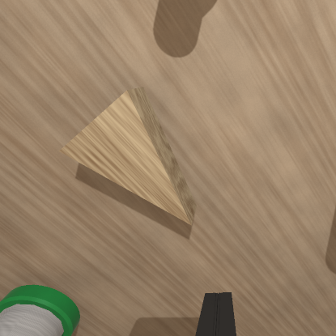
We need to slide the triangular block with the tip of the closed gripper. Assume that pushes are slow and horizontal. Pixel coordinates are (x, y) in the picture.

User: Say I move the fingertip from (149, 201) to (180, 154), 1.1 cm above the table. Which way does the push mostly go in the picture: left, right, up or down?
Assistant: up

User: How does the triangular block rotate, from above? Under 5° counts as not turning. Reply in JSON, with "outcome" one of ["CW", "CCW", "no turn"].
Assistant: {"outcome": "CCW"}
